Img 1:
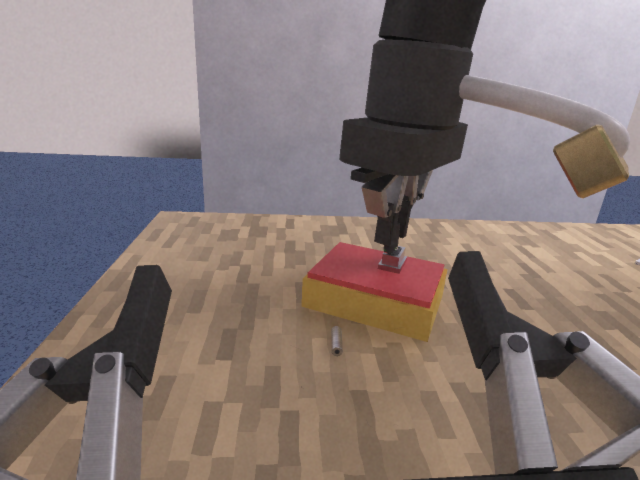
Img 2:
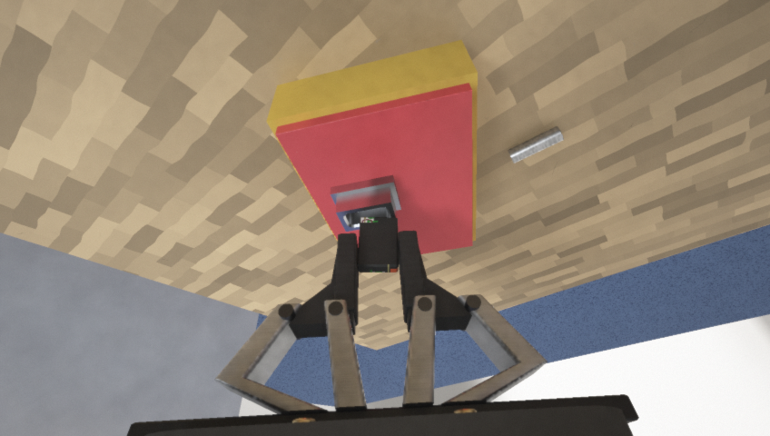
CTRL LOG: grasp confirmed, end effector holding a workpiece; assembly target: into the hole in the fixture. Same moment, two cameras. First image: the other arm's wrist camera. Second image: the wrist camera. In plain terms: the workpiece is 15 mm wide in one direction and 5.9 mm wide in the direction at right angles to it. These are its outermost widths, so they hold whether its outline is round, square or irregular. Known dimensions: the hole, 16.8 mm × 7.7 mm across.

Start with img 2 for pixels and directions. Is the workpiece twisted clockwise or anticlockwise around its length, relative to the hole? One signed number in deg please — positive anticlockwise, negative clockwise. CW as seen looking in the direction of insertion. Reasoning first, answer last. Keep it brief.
Across its leading end, its midline runs from (362, 220) to (396, 220)
Matched to the hole, that would run from (362, 222) to (395, 218)
So it's rolled about 12° clockwise
=> -12

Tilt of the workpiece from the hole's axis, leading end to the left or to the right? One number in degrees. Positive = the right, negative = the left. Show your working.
Leading end at (379, 220)
20 mm back along its center line: (377, 265)
If it were straight, that would be at (381, 263)
The difference has a component of 3.8 px to the left
At about 2.74 px/mm, that's 3.8 / 2.74 = 1.4 mm
Its back end leans asin(1.4 / 20) = 4° that way, so its leading end points to the right
=> 4

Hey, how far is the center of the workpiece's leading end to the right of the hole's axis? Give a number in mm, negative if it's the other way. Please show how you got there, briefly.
Leading end at (379, 220), hole at (367, 217)
Gap along the axis ≈ 0.7 mm
Pushed straight in, it lands at (379, 219)
Its miss has a component of 11.5 px to the right
Scale that way ≈ 2.48 px/mm
Offset = 11.5 / 2.48 = 4.6 mm
=> 4.6

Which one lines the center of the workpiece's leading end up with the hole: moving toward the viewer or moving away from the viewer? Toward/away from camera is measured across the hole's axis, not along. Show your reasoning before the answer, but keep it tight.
Img 2: leading end at (379, 220), hole at (367, 217)
Img 1: leading end at (390, 251), hole at (394, 250)
Let g be the gap along the axis, d the offset away from img 2's camera, and s the offset to the right in img 2
s ≈ 4.6 mm
In img 2 it looks 1.2 mm out along the axis: 0.77 g + 0.63 d - 0.01 s = 1.2
In img 1 it looks -2.9 mm across the axis (right is positive): -0.92 d - 0.4 s = -2.9
Solving: g = 0.7 mm, d = 1.2 mm
=> Toward

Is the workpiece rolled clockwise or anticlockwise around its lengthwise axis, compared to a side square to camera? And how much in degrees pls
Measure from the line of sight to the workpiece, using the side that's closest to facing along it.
Anticlockwise, 2°

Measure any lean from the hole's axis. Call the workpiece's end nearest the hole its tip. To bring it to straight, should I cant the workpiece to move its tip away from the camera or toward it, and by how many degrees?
Tip away from the camera, 3°

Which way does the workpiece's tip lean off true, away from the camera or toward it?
Toward

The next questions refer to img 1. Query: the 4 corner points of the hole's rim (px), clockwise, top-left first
(392, 245), (401, 247), (396, 255), (386, 253)

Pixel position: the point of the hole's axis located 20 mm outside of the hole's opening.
(397, 226)

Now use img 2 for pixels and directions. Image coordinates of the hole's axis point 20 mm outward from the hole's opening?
(368, 260)

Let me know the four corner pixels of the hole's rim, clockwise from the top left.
(344, 215), (385, 208), (389, 219), (350, 227)

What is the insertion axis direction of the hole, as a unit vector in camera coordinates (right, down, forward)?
[-0.06, -0.77, 0.63]

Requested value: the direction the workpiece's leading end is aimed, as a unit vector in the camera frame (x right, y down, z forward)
[0.01, -0.81, 0.58]

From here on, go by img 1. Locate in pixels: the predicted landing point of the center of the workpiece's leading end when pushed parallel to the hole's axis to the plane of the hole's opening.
(390, 251)

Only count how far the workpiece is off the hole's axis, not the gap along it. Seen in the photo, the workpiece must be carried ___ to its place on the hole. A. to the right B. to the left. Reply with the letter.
A
